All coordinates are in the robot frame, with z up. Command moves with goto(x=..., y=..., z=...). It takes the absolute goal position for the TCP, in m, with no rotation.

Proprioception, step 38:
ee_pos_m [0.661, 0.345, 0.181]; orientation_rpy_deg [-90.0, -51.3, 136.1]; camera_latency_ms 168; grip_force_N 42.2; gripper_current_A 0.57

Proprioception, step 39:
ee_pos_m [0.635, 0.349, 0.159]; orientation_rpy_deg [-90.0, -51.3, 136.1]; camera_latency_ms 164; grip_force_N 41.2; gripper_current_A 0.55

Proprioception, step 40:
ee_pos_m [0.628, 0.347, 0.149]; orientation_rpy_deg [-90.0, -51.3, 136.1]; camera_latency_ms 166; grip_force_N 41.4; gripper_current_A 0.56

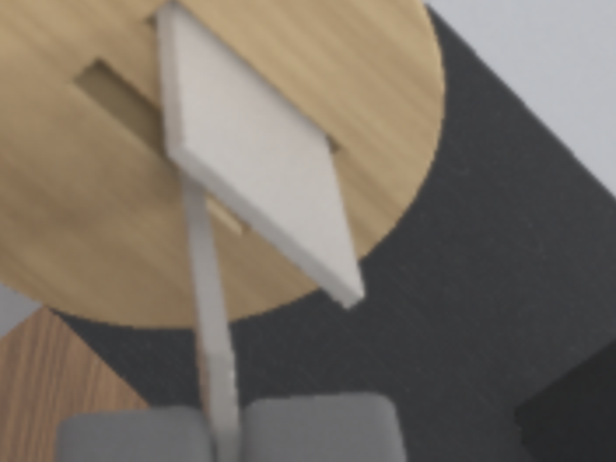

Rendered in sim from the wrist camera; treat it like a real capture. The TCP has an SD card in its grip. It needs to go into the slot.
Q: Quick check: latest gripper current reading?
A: 0.56 A
